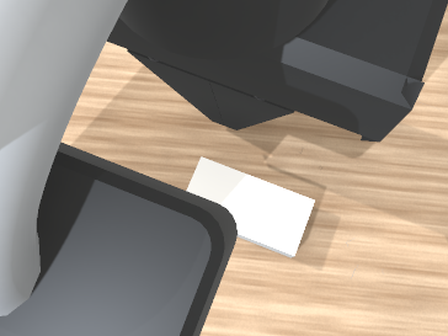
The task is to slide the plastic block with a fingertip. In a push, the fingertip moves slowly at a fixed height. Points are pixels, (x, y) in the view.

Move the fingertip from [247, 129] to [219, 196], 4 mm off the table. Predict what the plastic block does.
It slides, and turns counterclockwise by about 25° (seen from above).
